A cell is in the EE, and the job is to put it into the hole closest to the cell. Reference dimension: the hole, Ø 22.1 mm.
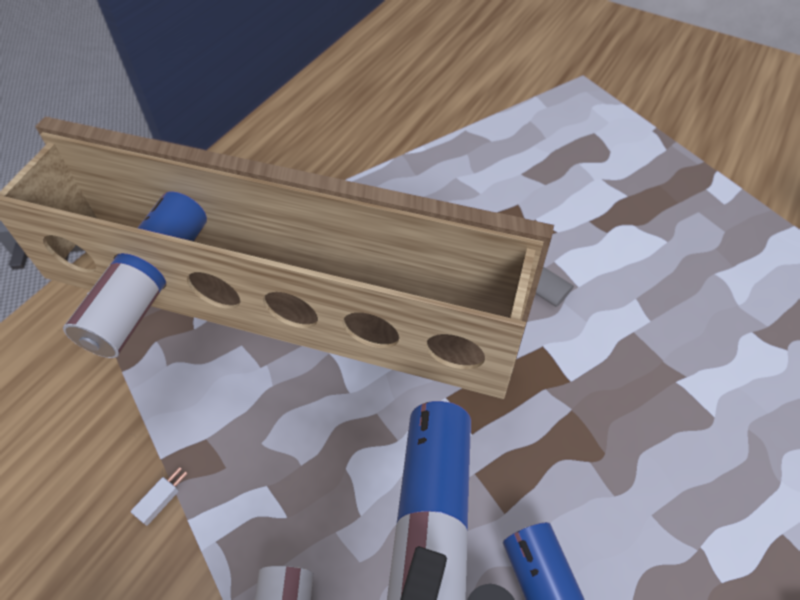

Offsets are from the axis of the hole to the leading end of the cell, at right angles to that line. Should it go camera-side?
Yes.
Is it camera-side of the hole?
No.
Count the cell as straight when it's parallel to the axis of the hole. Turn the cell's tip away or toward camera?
toward
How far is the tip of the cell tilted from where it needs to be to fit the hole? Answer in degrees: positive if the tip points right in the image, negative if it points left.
-9°
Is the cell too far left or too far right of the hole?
right
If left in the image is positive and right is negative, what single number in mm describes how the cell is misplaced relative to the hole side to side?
-2 mm
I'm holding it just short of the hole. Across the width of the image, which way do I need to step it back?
To the left.
